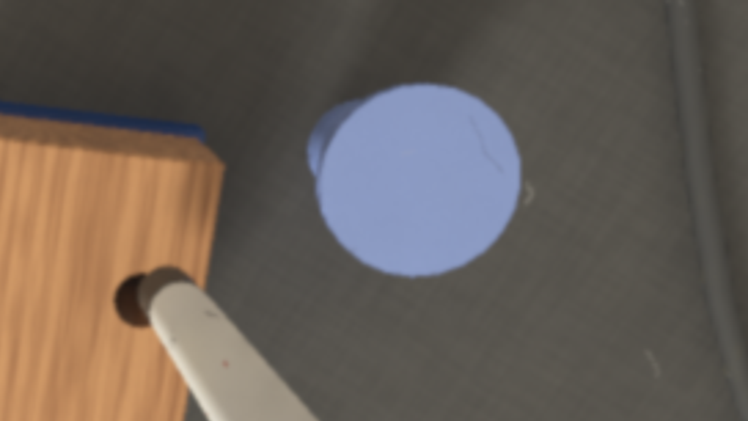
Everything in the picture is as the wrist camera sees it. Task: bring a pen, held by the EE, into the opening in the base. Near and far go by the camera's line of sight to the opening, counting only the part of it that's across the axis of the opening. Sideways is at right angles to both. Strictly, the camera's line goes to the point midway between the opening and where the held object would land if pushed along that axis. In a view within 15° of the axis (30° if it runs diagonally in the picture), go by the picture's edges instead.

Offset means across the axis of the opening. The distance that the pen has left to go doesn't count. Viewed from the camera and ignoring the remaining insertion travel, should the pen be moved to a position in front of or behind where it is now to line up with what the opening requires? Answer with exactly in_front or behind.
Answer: behind
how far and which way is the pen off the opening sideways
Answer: 4 mm right
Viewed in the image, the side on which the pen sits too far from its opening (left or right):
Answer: Right
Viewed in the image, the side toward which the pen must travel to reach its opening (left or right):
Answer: Left
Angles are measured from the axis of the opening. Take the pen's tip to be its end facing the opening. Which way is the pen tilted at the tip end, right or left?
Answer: Left
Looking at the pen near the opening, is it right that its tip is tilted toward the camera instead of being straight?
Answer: No
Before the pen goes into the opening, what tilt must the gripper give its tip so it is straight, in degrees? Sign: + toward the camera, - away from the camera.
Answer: +2°
